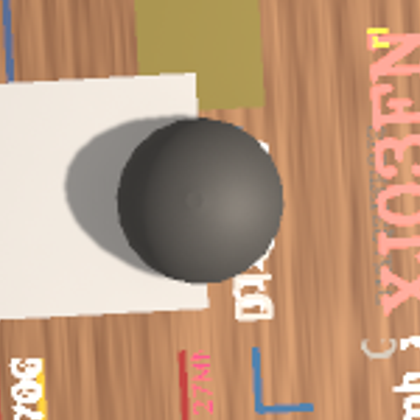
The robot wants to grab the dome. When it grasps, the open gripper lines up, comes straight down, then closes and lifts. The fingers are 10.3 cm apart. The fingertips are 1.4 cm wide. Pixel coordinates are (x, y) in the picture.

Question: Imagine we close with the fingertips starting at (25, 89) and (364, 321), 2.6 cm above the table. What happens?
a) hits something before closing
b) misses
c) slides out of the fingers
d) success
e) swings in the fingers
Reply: b
